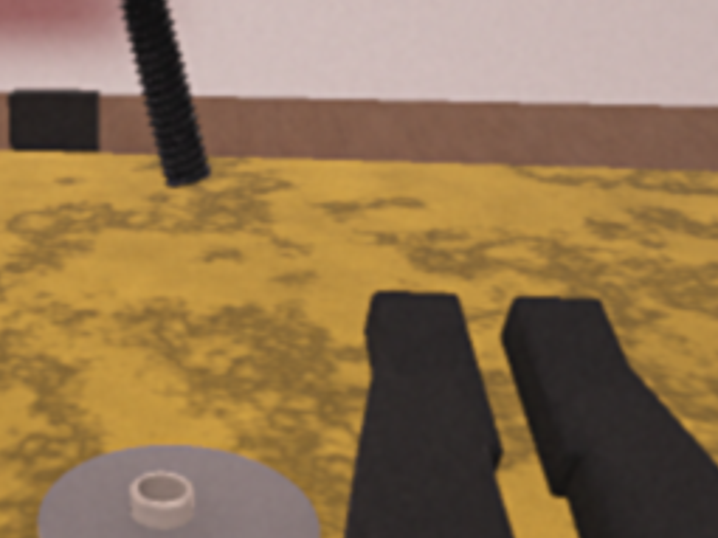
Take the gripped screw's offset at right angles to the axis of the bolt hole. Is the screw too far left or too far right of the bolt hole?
right

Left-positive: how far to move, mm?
3.0 mm

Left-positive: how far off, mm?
-3.0 mm

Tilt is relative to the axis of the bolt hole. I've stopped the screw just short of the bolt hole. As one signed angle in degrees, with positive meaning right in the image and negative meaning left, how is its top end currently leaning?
-15.4°

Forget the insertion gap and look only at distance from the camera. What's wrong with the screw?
Too far from the camera.
